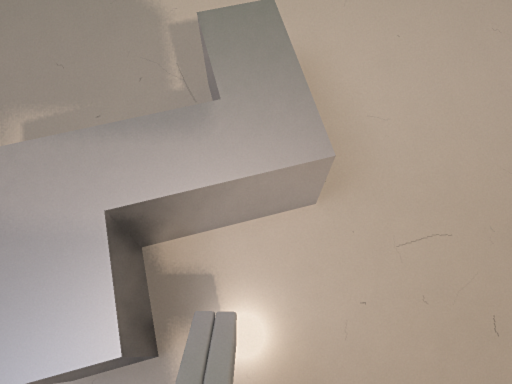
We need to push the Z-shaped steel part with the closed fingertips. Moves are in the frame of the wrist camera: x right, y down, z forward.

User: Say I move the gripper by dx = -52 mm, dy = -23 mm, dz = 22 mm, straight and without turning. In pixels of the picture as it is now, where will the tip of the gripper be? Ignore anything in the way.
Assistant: (60, 232)

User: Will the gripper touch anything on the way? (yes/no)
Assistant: yes
